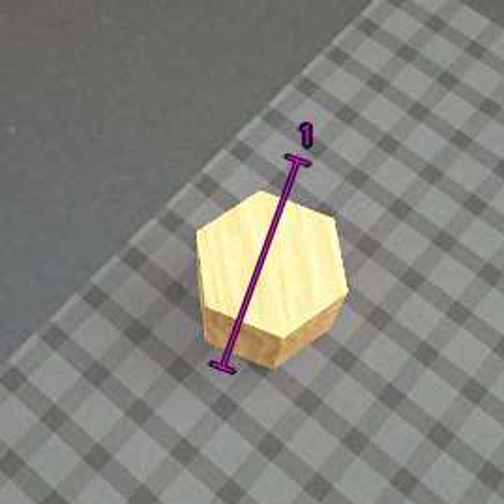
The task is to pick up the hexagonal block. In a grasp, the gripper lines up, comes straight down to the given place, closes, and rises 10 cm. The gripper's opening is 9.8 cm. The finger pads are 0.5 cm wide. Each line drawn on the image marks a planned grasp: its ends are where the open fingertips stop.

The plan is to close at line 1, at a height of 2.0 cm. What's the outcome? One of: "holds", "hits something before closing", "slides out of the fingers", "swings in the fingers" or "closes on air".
holds
